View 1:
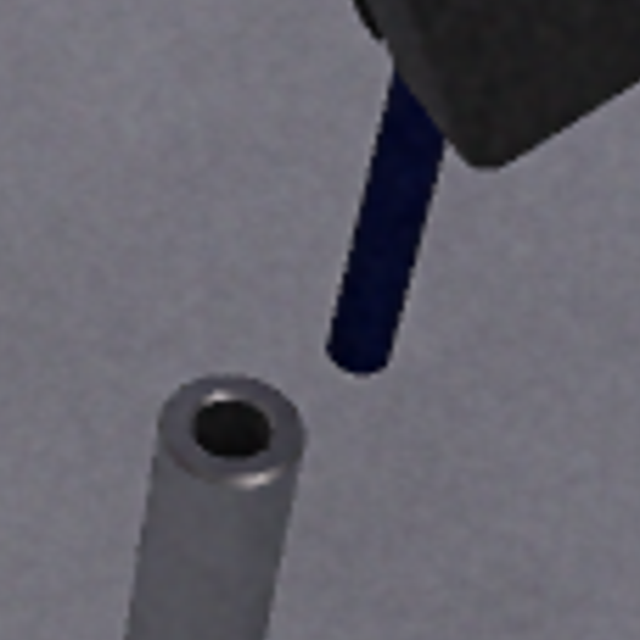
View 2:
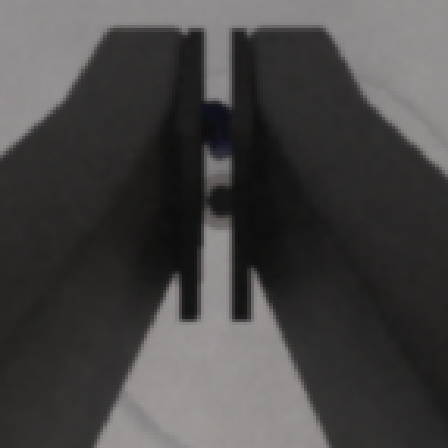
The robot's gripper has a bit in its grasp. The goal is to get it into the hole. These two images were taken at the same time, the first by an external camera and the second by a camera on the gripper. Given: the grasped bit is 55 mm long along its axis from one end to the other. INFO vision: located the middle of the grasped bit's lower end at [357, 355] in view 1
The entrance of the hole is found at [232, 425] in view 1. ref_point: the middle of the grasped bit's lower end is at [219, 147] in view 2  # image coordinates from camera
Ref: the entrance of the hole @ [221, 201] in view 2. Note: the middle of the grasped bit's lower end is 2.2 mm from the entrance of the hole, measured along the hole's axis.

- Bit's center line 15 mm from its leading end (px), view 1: [406, 162]
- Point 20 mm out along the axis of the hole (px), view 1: [277, 175]
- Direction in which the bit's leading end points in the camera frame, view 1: [-0.05, 0.59, 0.81]
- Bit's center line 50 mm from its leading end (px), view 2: [216, 118]
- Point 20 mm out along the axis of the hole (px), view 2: [222, 204]
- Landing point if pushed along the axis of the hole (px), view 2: [219, 148]
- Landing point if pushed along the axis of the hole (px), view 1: [351, 381]
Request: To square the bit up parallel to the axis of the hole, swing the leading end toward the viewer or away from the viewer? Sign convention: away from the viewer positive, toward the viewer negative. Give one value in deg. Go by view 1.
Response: 2
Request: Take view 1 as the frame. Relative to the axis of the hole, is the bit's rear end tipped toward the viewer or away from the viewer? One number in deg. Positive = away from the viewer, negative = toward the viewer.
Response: 2
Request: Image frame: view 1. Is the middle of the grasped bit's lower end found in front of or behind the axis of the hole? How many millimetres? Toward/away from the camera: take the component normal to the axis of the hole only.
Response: Behind, 4.7 mm
